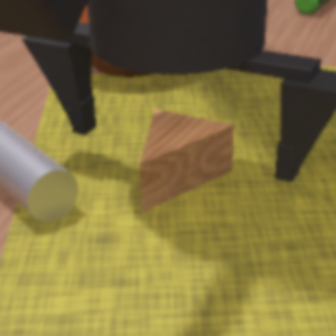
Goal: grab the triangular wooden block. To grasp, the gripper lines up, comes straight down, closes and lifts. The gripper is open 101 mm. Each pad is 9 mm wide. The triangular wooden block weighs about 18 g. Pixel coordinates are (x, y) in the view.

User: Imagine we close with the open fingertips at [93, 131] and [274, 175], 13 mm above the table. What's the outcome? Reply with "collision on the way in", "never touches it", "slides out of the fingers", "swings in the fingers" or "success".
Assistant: success
